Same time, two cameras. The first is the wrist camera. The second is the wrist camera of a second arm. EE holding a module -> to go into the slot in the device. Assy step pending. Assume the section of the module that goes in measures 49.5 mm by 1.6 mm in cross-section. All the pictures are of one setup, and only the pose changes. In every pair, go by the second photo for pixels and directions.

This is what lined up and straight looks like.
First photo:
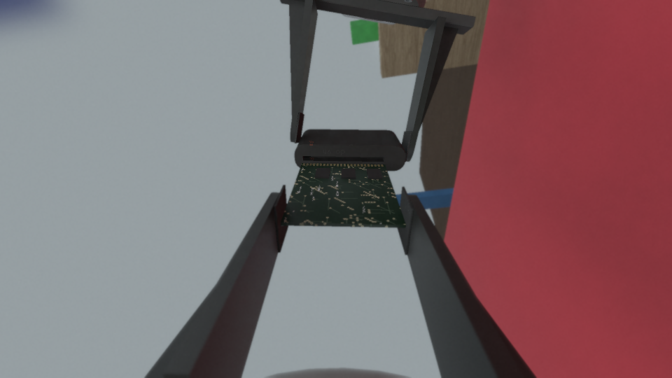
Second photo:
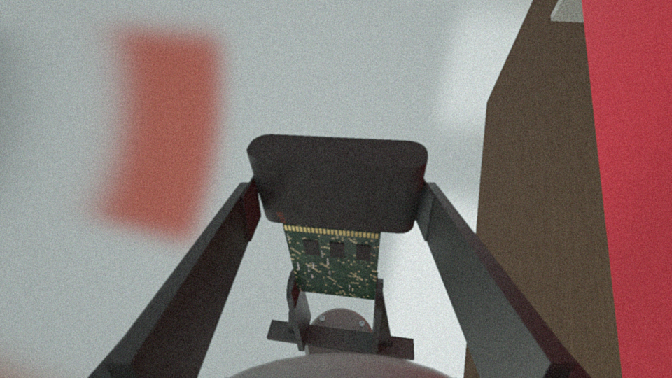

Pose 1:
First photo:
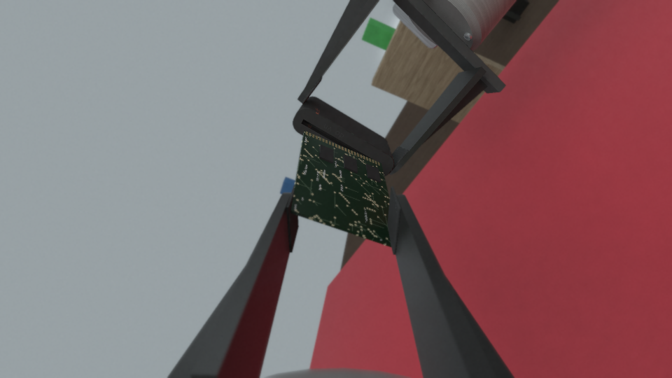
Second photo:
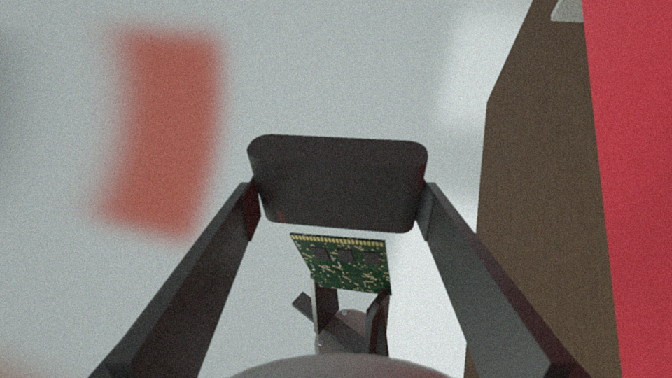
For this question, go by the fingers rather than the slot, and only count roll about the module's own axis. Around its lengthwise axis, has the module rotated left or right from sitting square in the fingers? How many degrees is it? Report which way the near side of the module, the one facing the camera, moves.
26° right

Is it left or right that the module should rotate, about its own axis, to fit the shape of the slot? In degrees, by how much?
4° right

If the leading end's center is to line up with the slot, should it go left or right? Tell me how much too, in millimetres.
1.9 mm left
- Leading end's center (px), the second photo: [335, 237]
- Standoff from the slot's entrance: 14.1 mm

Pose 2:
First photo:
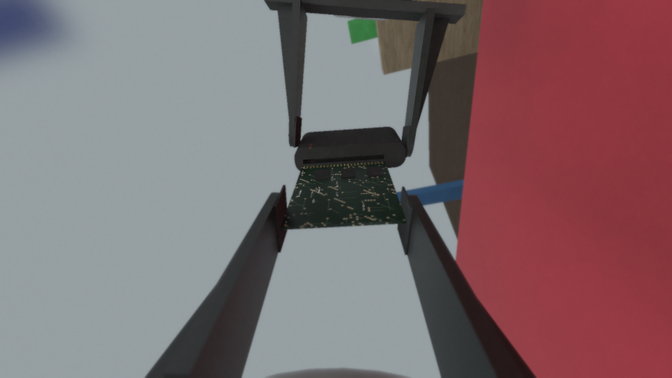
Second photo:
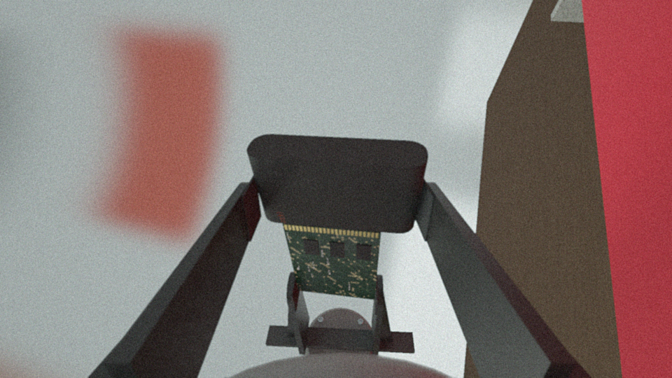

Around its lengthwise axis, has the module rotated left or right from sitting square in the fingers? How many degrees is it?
5° left

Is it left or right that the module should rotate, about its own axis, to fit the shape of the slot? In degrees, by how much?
0°

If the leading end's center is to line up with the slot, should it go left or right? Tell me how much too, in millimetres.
0.0 mm
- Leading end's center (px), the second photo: [330, 227]
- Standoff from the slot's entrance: 9.9 mm

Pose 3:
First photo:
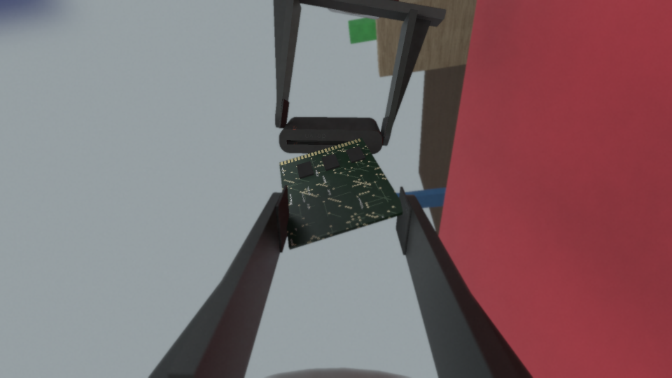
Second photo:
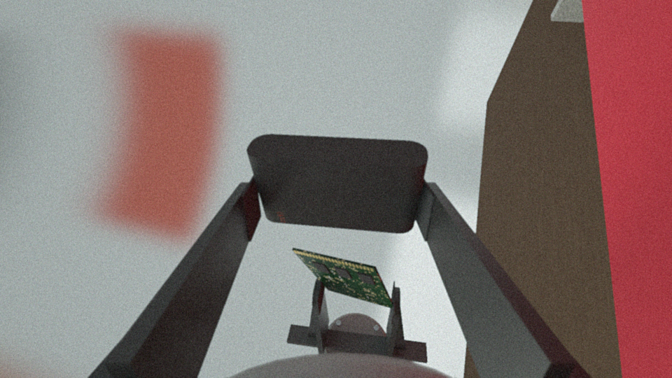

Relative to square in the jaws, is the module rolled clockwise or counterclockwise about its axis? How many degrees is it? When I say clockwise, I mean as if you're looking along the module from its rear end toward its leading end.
13° counterclockwise

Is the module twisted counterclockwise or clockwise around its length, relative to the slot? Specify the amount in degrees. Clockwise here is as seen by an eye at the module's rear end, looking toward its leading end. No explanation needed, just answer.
14° counterclockwise

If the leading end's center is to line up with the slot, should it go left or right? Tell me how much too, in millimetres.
1.2 mm right
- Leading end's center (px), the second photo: [330, 257]
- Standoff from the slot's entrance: 29.8 mm

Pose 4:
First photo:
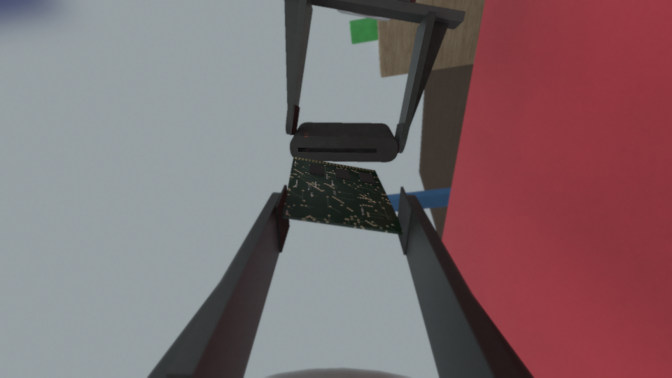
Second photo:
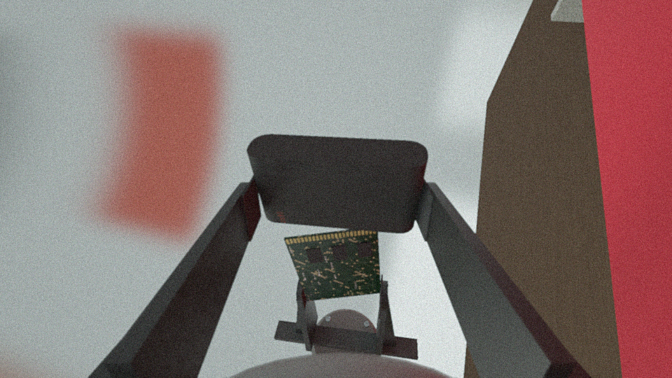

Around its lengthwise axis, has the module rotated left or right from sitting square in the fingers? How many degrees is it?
11° right

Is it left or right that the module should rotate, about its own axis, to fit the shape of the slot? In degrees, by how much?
11° left

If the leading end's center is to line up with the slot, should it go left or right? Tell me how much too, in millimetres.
0.4 mm right
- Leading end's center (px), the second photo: [330, 232]
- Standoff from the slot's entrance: 18.0 mm
